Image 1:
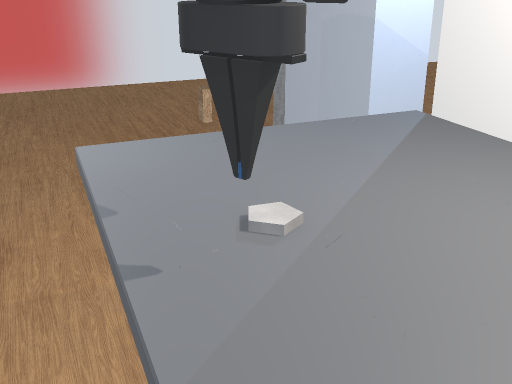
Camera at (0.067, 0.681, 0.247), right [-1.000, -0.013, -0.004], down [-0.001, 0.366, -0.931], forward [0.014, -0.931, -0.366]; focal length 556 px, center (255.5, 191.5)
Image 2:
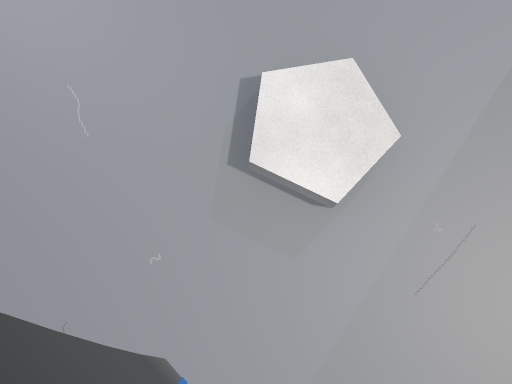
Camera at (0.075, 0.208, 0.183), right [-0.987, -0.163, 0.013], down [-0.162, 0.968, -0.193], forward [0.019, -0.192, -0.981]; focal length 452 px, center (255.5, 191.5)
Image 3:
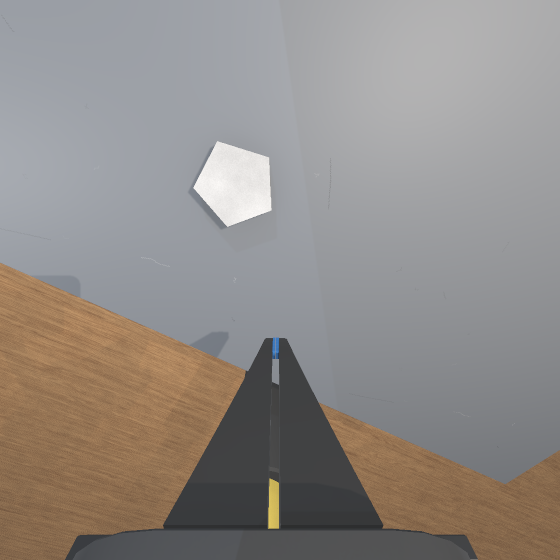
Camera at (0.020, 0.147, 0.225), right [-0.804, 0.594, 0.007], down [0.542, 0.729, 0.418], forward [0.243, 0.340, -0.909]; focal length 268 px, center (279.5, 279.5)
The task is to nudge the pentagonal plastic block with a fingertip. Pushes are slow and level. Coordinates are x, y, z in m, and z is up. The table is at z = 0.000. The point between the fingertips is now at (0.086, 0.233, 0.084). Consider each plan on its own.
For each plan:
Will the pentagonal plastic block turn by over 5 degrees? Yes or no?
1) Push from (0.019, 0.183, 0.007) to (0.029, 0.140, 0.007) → Yes
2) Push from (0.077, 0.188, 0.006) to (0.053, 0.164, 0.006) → Yes
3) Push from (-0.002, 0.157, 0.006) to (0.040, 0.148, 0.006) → No
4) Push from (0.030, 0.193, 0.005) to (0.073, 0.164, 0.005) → Yes
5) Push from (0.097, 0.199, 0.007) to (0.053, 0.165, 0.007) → Yes
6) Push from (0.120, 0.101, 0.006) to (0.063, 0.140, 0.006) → No
